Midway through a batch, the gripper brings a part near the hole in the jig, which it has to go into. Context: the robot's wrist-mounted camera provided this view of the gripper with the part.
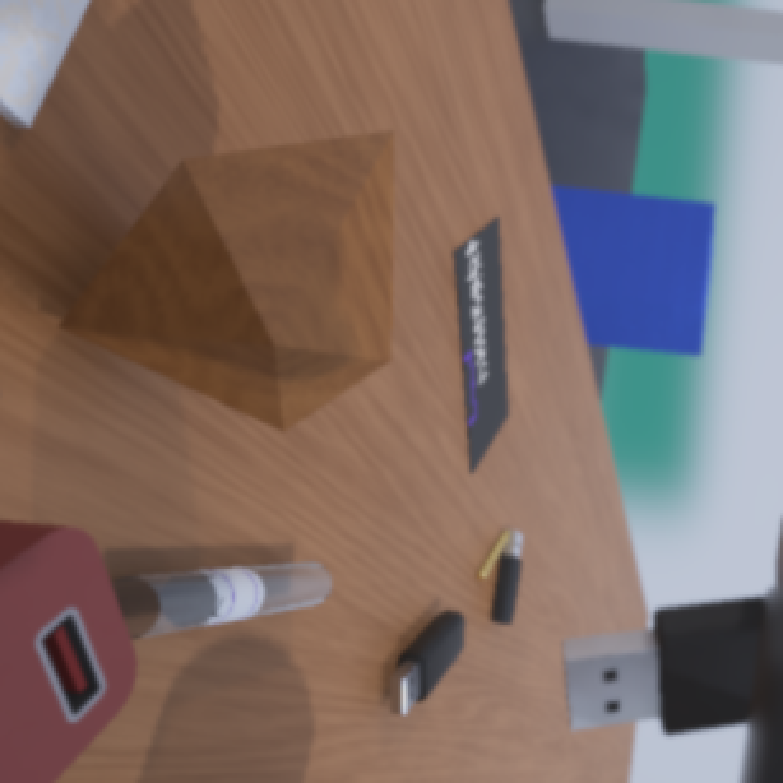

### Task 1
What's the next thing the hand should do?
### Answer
Tilt the part's rear end 13 degrees toward the bottom of the picture and 7 degrees toward the viewer, pivoting on its tip. Shift the part 3 mm toward the bottom of the picture and 4 mm toward the viewer. Then guide it straight in.
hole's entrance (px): (72, 665)
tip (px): (565, 685)
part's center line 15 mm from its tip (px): (680, 670)
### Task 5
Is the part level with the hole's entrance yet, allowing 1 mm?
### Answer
no
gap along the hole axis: 59 mm
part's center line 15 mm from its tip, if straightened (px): (681, 695)
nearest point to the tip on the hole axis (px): (558, 707)
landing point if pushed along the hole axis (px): (100, 644)
